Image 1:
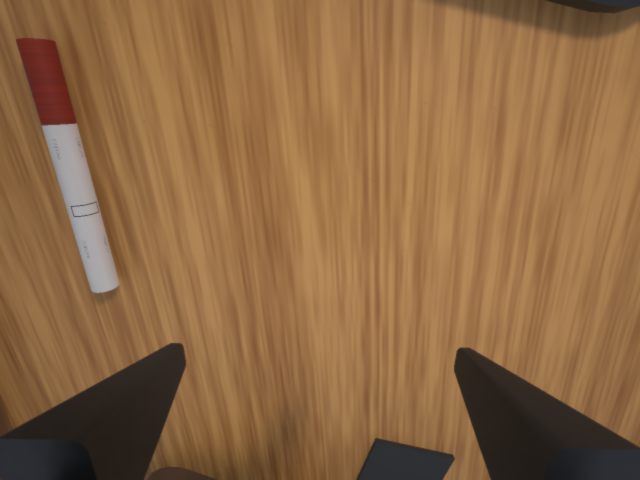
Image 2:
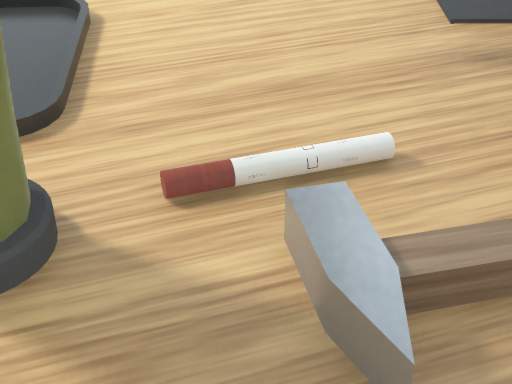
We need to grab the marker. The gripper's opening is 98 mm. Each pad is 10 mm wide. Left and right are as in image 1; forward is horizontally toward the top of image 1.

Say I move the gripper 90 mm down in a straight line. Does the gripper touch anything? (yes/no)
no
